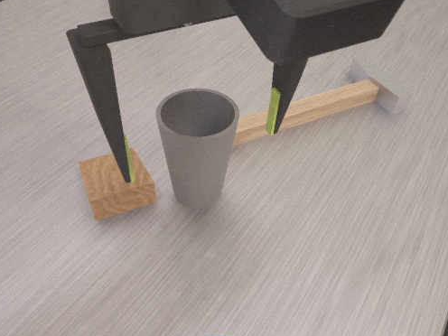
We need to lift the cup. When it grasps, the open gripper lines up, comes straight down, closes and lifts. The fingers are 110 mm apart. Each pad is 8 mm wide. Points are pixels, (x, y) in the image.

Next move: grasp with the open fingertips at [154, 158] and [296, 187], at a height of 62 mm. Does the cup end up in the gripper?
No
